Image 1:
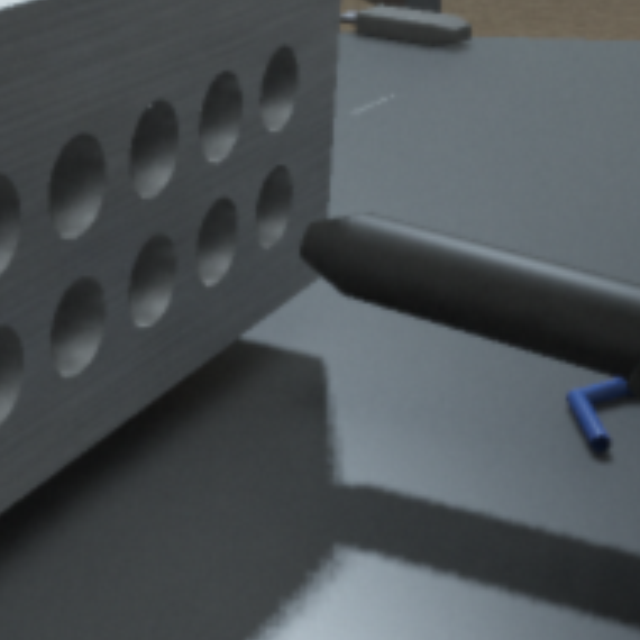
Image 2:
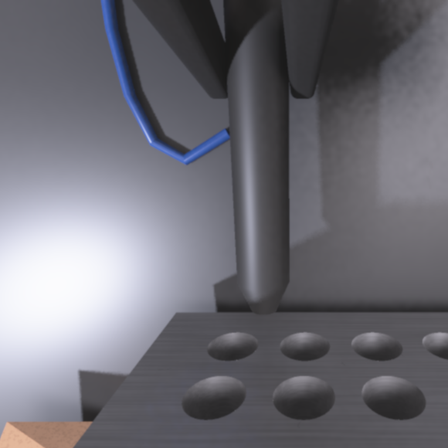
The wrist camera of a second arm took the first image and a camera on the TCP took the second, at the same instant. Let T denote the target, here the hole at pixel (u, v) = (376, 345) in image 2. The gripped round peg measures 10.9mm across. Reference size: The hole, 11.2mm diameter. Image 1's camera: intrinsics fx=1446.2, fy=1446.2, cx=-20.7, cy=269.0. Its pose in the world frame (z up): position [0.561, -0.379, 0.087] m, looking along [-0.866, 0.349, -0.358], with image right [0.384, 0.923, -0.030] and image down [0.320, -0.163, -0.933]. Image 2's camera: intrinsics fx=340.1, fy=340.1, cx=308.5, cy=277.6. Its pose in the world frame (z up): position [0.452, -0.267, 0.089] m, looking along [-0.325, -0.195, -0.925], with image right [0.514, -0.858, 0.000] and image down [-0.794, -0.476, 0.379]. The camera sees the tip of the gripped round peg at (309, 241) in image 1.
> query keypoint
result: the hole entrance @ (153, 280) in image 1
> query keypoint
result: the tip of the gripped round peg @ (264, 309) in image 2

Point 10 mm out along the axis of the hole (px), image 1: (230, 297)
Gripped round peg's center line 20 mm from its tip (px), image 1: (464, 284)
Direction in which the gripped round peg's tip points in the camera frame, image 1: [-0.79, -0.27, 0.55]
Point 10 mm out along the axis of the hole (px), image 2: (380, 305)
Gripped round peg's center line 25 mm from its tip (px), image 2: (261, 190)
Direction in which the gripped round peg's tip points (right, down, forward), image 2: [-0.02, 0.95, 0.30]
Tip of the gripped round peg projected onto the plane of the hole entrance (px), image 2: (266, 343)
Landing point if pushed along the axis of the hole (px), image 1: (249, 229)

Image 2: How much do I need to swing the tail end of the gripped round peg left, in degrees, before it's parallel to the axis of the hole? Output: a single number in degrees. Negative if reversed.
1

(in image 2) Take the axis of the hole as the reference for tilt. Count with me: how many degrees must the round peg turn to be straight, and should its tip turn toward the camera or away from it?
5 degrees, away from the camera.

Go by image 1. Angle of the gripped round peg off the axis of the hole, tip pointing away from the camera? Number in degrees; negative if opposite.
-1
